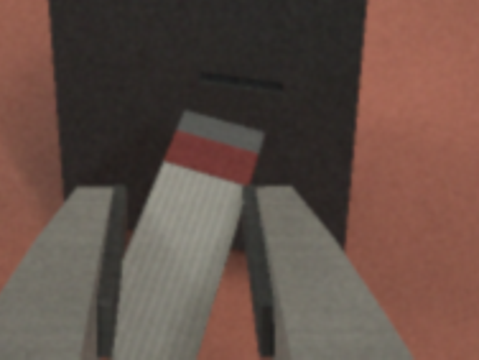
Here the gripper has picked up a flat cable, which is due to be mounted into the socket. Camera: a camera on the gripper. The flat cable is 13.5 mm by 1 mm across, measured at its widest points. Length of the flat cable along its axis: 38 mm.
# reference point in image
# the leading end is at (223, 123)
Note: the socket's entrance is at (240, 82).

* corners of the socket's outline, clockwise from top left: (200, 72), (282, 84), (282, 92), (200, 81)
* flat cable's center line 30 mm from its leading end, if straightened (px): (191, 302)
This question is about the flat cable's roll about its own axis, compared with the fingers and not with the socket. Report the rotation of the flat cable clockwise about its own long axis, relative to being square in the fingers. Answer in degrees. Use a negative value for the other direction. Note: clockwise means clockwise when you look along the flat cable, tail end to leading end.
-1
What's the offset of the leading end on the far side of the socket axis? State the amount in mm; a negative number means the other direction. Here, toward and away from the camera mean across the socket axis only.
0
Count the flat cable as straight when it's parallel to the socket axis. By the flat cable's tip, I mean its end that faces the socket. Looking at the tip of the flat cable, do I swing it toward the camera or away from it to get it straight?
Away
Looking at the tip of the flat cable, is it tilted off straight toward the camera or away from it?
Toward
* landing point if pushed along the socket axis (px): (231, 80)
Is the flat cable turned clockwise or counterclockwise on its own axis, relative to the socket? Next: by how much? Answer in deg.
0°
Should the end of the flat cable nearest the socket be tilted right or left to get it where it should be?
left
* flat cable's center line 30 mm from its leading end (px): (159, 304)
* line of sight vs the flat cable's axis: 52°
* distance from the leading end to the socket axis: 2 mm
